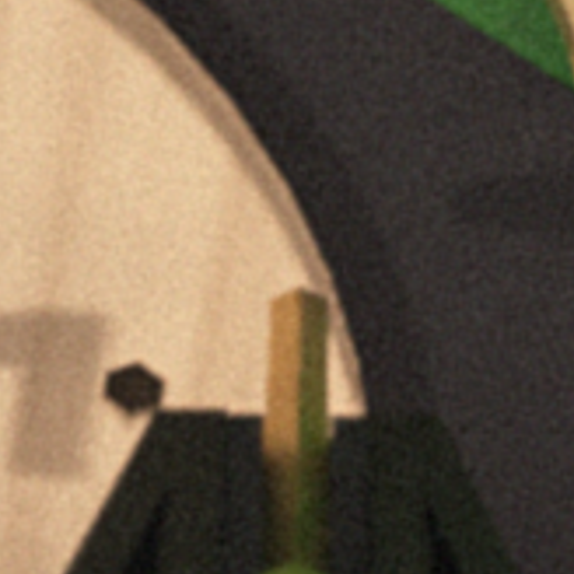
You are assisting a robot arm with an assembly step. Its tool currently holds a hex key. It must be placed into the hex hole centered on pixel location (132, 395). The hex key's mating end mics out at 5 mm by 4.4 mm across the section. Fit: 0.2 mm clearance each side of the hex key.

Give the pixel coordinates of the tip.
(299, 312)
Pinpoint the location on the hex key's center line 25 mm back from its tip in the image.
(295, 524)
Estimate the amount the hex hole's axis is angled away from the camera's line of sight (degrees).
34°
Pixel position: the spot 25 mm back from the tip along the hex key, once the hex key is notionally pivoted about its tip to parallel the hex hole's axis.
(291, 524)
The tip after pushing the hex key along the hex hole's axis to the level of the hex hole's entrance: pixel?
(302, 249)
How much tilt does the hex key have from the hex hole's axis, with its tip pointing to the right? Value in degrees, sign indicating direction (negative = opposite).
-1
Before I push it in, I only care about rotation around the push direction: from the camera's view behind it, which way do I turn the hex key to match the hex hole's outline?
Clockwise
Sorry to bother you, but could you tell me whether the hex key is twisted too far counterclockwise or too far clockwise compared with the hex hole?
Counterclockwise
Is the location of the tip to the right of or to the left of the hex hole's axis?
right
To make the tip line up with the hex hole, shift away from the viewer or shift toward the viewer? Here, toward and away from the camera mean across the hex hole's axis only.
away
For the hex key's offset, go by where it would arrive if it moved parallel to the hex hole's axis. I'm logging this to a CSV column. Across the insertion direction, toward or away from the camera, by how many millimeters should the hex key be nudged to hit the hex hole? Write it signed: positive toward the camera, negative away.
-14.5
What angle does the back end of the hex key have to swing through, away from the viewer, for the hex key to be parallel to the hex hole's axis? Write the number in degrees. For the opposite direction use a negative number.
0
